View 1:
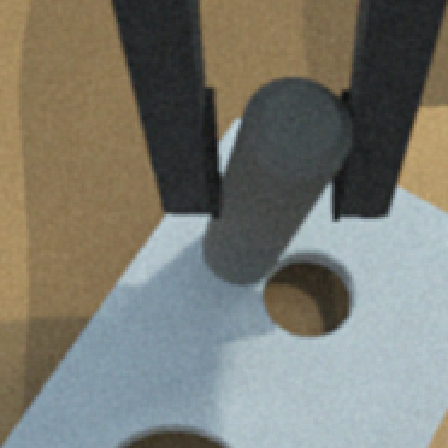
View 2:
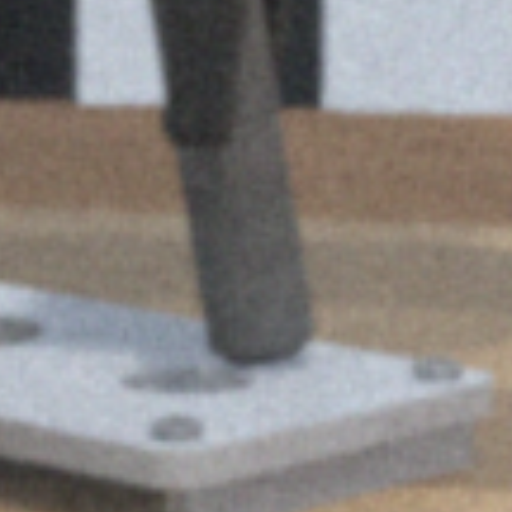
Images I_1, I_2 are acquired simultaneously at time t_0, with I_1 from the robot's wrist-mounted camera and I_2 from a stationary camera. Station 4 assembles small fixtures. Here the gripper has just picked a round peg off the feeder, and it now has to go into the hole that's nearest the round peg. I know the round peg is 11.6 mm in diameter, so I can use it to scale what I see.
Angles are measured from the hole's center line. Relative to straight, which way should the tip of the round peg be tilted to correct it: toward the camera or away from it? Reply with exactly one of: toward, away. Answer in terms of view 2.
toward
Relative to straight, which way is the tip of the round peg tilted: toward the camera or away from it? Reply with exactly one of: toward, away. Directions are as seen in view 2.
away
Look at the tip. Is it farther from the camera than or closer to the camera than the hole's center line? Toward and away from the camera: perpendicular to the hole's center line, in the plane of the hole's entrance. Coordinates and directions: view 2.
Farther
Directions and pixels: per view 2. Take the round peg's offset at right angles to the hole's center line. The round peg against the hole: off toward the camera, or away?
away
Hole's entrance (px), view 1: x=308, y=293
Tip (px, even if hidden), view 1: x=239, y=250
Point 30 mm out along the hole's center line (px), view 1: x=333, y=195
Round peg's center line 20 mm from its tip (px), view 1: x=259, y=207
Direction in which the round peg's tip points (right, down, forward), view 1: [-0.14, 0.25, 0.96]
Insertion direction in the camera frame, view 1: [-0.04, 0.40, 0.91]
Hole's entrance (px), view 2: x=186, y=379
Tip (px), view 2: x=265, y=354
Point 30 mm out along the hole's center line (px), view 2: x=188, y=96
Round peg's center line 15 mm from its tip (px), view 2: x=242, y=221
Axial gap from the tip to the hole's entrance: 1 mm
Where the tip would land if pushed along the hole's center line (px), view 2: x=265, y=363
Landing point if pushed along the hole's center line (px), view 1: x=239, y=253
